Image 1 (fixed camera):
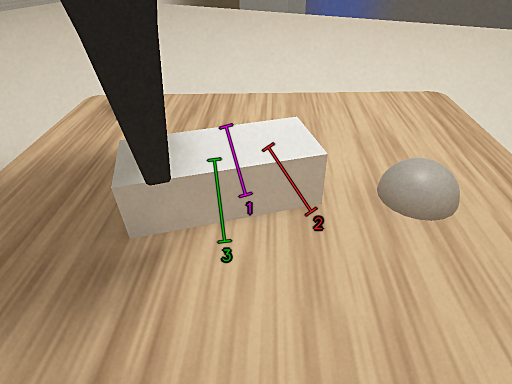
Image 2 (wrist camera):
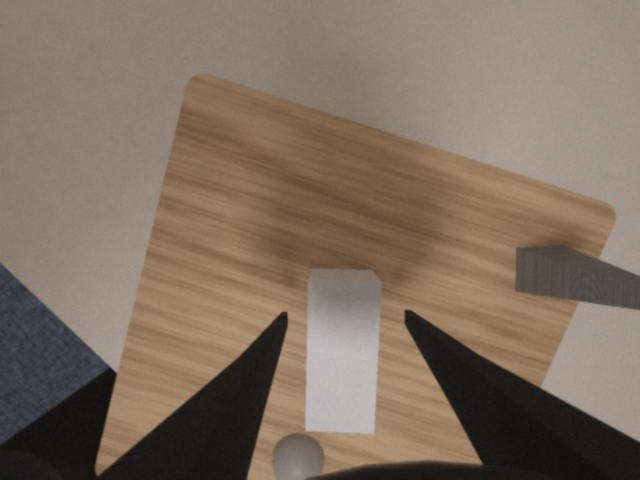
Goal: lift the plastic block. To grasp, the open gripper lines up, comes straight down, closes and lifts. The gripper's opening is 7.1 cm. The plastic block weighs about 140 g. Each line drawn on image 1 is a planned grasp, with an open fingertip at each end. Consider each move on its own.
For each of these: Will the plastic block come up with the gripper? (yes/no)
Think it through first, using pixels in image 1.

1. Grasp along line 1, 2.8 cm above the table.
Open fingertips: (226, 126) and (245, 194)
Way in: clear.
The fingers overlap it by 0.4 cm from their tips.
Width at the pads: 4.6 cm
Once gripped, the pads press on it head-on.
Weight: about 140 g
Center of mass: (221, 172), 0.8 cm horizontally from the middle of where it's gripped
The pads can hold that.
Answer: yes

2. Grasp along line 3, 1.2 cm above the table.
Open fingertips: (214, 159) and (224, 241)
Way in: a finger hits the plastic block at (203, 131).
Answer: no
